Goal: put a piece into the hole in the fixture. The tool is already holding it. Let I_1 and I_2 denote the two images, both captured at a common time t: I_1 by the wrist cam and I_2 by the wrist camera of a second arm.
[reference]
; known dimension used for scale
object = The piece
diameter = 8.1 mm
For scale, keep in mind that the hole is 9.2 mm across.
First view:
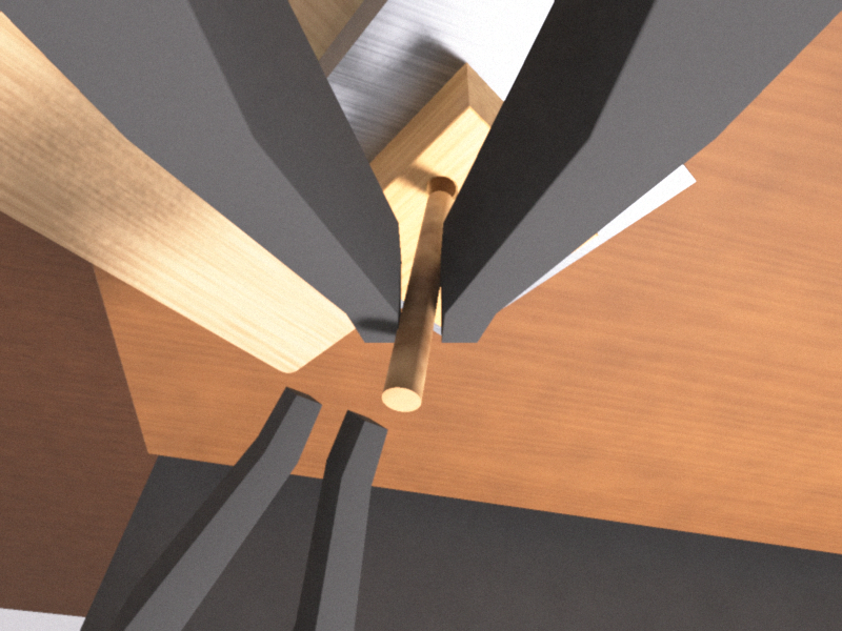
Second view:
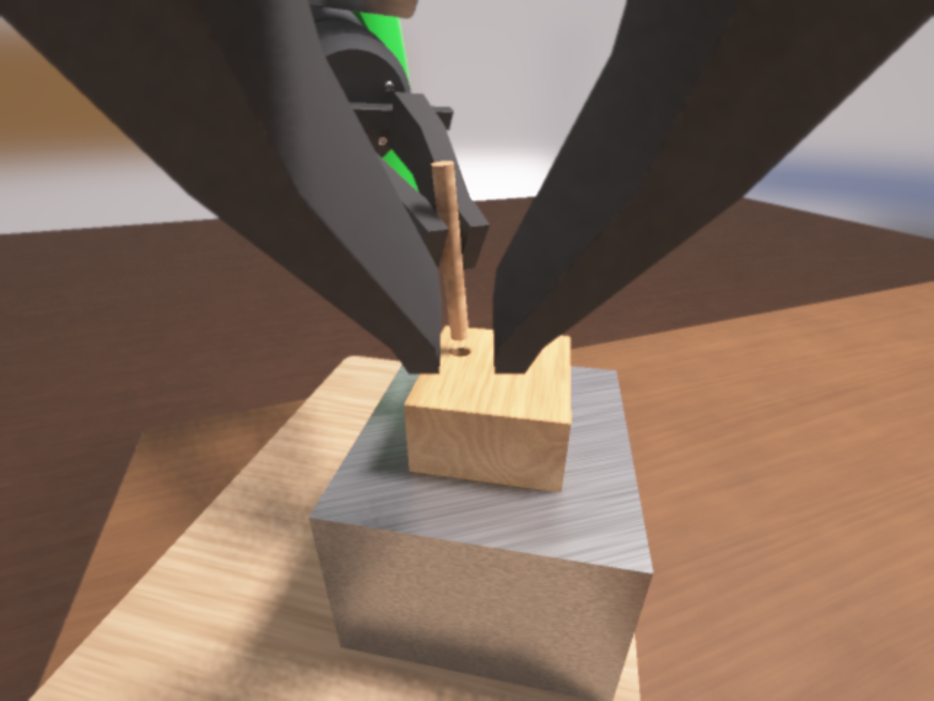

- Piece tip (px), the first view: [440, 202]
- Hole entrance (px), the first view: [441, 190]
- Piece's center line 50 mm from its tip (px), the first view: [417, 318]
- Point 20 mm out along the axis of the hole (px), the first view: [440, 227]
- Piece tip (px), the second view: [459, 336]
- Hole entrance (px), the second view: [460, 351]
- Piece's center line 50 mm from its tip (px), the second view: [448, 227]
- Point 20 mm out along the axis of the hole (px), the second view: [460, 311]
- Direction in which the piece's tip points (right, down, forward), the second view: [0.08, 0.84, 0.53]
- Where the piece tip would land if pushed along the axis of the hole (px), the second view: [459, 351]
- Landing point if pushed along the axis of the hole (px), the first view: [440, 189]
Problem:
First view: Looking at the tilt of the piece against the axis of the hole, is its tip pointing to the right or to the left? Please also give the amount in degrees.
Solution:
Right, 5°
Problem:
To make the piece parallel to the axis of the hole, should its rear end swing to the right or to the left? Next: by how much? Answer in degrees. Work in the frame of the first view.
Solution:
Right, 5°
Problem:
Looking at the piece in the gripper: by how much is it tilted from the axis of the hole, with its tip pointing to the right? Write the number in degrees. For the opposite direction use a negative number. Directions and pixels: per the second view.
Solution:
4
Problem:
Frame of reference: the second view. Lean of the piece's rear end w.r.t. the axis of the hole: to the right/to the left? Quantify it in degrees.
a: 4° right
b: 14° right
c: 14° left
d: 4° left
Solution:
d
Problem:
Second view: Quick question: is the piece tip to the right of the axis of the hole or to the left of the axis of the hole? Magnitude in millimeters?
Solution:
Left, 0.3 mm
